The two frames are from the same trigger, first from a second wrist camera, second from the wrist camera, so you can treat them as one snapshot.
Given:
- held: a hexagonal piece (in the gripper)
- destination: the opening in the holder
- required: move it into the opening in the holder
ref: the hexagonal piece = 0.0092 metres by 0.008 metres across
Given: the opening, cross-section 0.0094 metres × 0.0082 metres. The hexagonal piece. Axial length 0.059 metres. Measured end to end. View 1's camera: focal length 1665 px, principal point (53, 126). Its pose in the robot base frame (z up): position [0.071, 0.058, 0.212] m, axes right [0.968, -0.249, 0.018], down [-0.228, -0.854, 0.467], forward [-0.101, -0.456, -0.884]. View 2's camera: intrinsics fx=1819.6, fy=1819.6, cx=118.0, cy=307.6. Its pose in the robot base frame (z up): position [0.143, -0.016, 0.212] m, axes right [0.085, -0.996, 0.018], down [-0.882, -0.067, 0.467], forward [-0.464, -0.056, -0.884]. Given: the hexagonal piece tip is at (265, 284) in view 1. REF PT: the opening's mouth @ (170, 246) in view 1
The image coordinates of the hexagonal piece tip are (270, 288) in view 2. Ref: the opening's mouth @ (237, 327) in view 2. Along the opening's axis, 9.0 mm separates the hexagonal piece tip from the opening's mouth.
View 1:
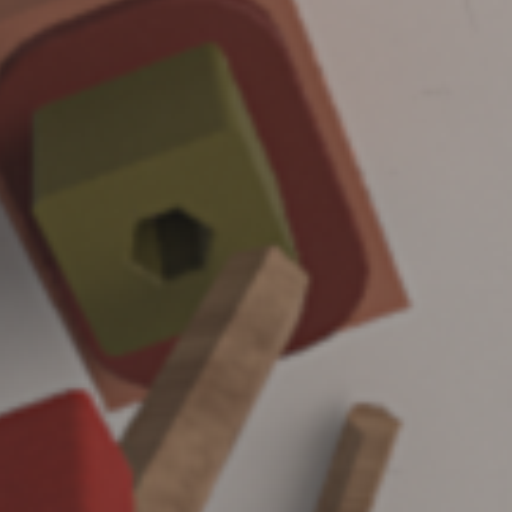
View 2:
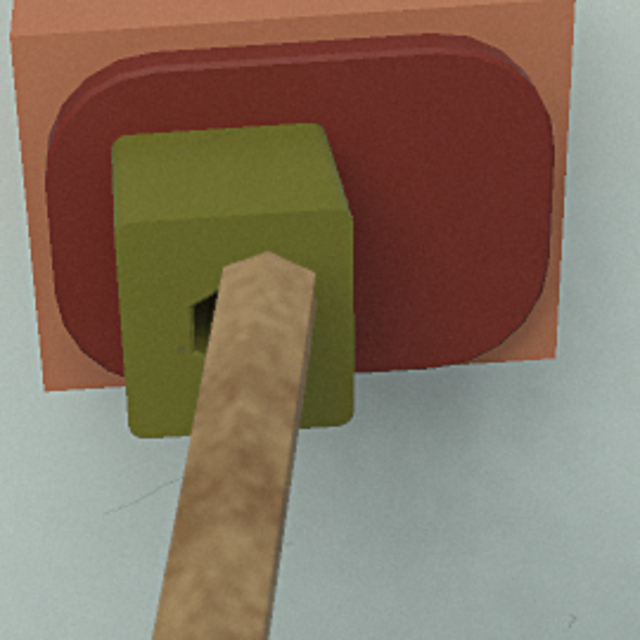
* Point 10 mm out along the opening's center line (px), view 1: (178, 299)
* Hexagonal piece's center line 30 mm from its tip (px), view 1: (178, 442)
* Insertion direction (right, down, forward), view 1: [-0.02, -0.47, 0.88]
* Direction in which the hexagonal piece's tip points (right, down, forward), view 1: [0.36, -0.37, 0.86]
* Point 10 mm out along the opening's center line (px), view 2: (246, 381)
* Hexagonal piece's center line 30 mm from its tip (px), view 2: (222, 571)
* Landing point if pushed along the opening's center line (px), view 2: (260, 243)
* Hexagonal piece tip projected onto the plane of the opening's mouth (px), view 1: (254, 236)
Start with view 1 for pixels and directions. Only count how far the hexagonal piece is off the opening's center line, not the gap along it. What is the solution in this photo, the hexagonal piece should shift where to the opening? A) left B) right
A
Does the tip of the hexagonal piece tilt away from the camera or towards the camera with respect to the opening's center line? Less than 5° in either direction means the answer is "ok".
Away
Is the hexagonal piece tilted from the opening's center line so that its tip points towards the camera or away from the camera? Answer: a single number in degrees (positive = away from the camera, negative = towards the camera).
9
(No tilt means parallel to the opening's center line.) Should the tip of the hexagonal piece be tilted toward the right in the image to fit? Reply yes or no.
no
